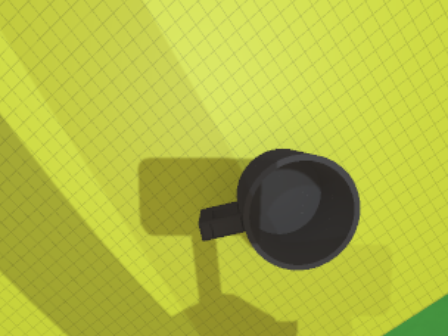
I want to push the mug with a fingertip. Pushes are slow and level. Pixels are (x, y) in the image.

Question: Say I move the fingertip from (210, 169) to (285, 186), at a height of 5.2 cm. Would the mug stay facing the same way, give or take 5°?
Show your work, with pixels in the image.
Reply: In the image, it goes mostly right.
The center of mass is at (279, 204). Projected to the push's height, it's at (282, 208).
The push's line passes above the center of mass.
Pushing right, above the center of mass, turns it clockwise.
Answer: No
